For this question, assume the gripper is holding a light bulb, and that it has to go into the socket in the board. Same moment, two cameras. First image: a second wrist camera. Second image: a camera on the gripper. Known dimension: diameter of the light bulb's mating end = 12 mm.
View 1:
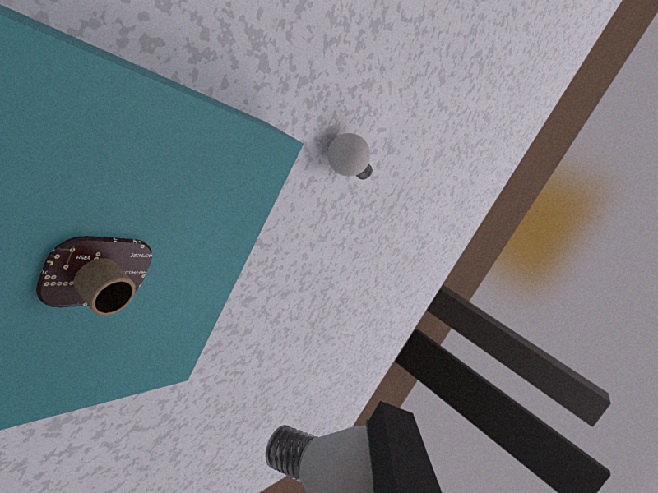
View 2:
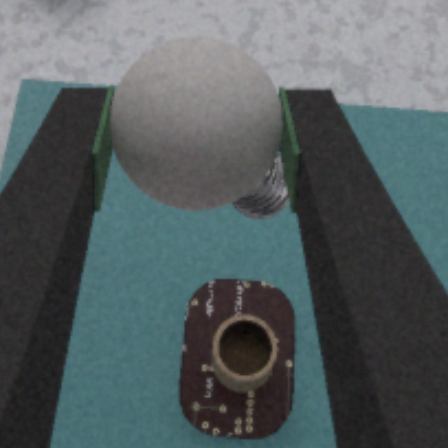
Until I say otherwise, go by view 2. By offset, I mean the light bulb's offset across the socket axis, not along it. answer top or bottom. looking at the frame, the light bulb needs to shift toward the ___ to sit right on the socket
bottom
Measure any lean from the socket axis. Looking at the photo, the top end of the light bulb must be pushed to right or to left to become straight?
right
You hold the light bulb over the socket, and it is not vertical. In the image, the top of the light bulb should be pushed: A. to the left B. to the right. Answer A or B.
B
